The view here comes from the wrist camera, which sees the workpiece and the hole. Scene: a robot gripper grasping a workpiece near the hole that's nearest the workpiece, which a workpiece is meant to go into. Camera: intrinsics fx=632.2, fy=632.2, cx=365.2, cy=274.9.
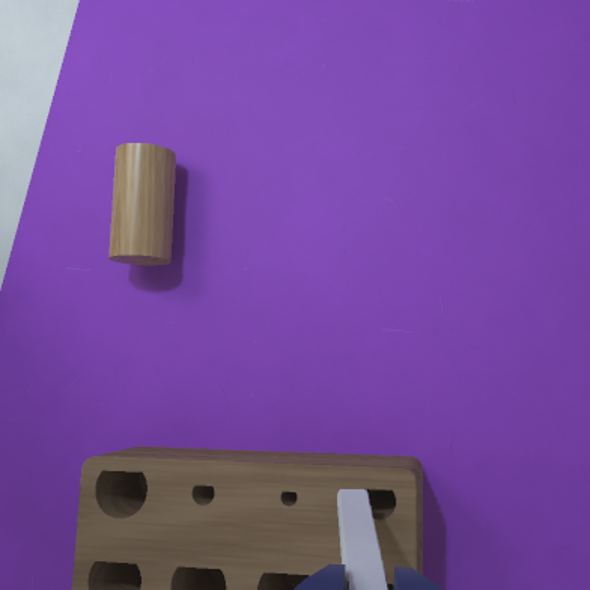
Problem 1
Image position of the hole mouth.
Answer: [378, 501]
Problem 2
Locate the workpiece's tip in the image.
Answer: [352, 498]
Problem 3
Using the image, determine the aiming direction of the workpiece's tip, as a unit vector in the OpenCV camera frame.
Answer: [-0.07, 0.01, 1.00]
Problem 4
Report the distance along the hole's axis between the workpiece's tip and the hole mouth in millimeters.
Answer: Hard to tell when looking along the axis: probably 0 to 22 mm. A look from the side would settle it.
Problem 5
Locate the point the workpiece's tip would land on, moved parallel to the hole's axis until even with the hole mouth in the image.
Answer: [356, 494]
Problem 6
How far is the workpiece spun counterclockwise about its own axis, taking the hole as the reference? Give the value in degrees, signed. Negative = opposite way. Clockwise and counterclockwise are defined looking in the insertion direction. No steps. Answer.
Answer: -2
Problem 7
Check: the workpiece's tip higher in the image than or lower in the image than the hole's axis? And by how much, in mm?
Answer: 2.3 mm higher
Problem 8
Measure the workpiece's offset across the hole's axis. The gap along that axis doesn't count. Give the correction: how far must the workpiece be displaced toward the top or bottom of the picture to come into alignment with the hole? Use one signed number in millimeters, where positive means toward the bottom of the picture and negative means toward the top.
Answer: +2.3 mm
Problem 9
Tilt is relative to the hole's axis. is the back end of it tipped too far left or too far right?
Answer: right
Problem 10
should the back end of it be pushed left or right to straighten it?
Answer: left
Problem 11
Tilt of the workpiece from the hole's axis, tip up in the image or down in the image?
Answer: up
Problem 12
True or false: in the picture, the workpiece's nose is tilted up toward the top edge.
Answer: True
